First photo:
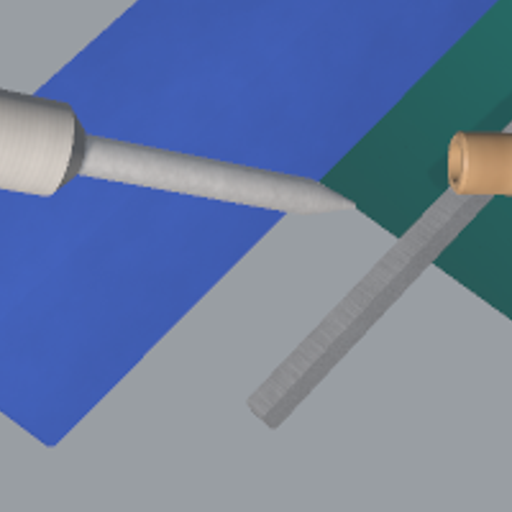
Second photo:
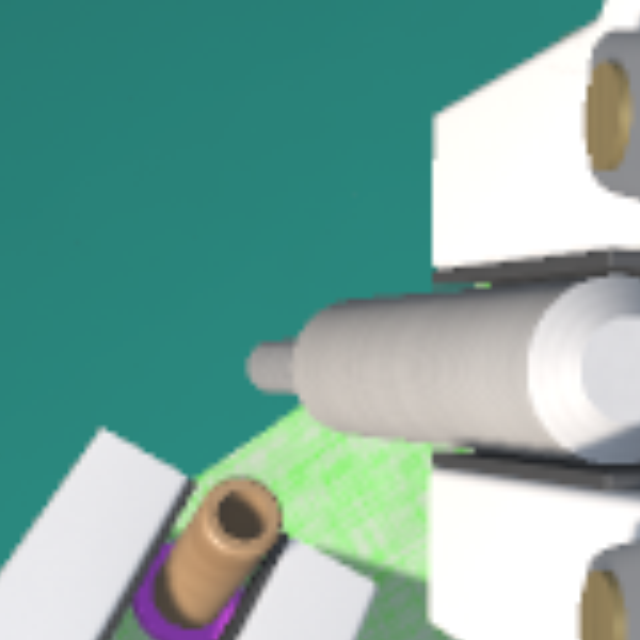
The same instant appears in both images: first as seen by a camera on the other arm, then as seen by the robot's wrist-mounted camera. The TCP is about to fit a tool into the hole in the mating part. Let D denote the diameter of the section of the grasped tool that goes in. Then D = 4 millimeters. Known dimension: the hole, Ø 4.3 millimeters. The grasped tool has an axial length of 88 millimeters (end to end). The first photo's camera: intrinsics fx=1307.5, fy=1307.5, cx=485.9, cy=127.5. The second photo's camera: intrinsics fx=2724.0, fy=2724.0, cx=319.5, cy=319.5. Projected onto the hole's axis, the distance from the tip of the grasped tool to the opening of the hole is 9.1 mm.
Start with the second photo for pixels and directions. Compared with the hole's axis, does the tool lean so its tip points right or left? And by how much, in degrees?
0°
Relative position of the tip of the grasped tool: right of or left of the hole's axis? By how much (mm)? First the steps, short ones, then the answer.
Tip at (257, 366), hole at (243, 514)
Gap along the axis ≈ 9.1 mm
Pushed straight in, it lands at (234, 404)
Its miss has a component of 10.2 px left
Scale that way ≈ 12.08 px/mm
Offset = 10.2 / 12.08 = 0.8 mm
Answer: 0.8 mm left
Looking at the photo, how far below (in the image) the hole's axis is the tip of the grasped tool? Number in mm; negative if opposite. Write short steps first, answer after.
Tip at (257, 366), hole at (243, 514)
Gap along the axis ≈ 9.1 mm
Pushed straight in, it lands at (234, 404)
Its miss has a component of 109.8 px up in the image
Scale that way ≈ 11.65 px/mm
Offset = 109.8 / 11.65 = 9.4 mm
Answer: -9.4
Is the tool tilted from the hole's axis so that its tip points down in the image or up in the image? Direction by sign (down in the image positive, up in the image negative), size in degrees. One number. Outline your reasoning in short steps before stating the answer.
Tip at (257, 366)
50 mm back along its center line: (421, 368)
If it were straight, that would be at (425, 89)
The difference has a component of 258.4 px down in the image
At about 14.85 px/mm, that's 258.4 / 14.85 = 17.4 mm
Its rear end leans asin(17.4 / 50) = 20° that way, so its tip points up in the image
Answer: -20
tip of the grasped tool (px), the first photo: (354, 205)
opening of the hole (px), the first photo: (455, 162)
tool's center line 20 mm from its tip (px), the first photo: (187, 174)
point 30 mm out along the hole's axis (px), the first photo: (167, 156)
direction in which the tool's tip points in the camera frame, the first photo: [0.79, 0.20, 0.58]
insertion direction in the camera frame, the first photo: [0.95, 0.03, 0.31]
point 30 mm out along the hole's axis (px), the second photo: (330, 389)
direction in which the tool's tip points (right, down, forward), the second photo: [-0.22, 0.01, 0.97]
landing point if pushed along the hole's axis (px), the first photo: (434, 206)
